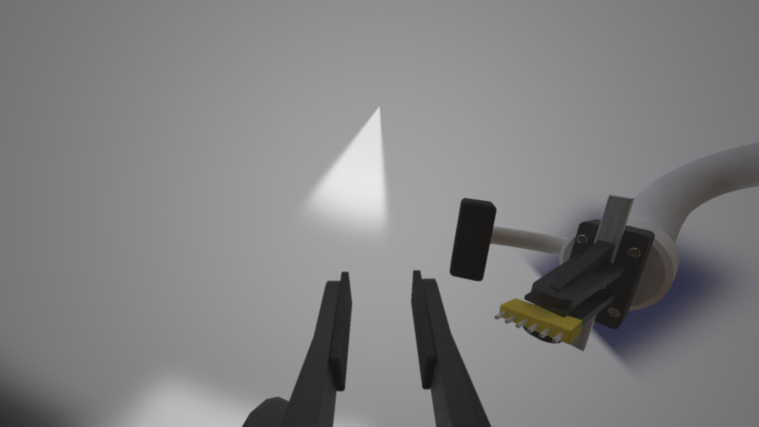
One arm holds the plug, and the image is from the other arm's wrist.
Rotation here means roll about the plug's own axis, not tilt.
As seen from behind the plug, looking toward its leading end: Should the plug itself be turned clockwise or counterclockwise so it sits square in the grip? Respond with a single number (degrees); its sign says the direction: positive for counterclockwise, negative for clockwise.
8
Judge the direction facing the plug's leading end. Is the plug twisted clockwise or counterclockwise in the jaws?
Counterclockwise
